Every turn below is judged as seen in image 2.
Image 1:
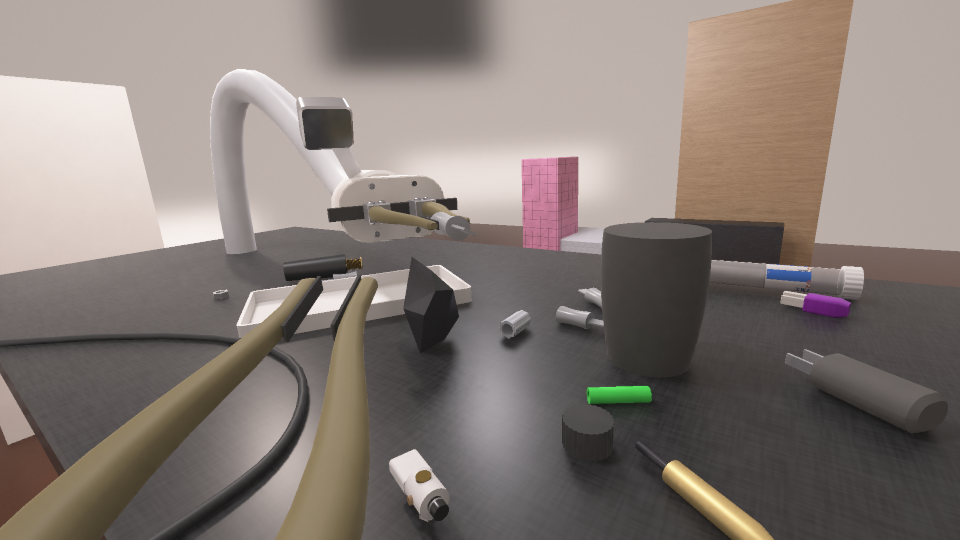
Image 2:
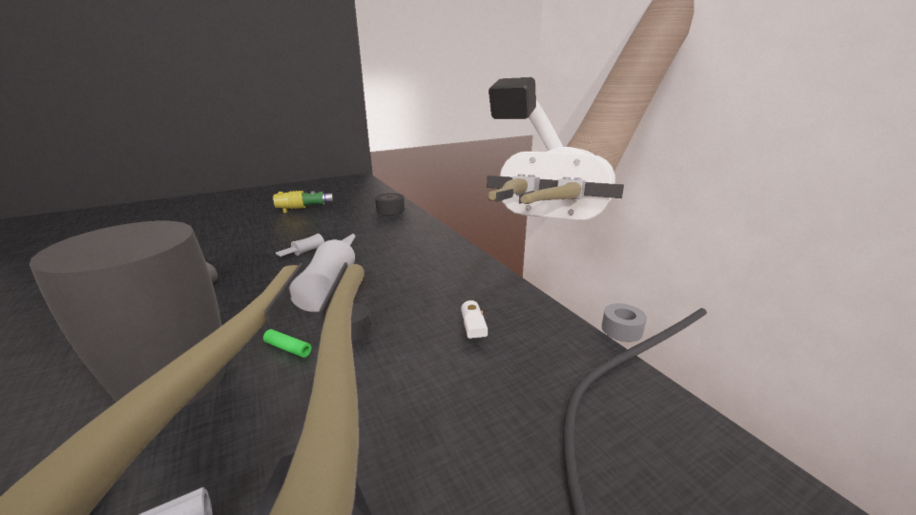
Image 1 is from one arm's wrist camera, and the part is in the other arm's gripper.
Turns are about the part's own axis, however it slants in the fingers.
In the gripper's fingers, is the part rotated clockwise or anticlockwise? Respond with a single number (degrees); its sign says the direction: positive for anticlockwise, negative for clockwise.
30
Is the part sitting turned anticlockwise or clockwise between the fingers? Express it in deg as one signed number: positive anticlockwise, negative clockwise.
30
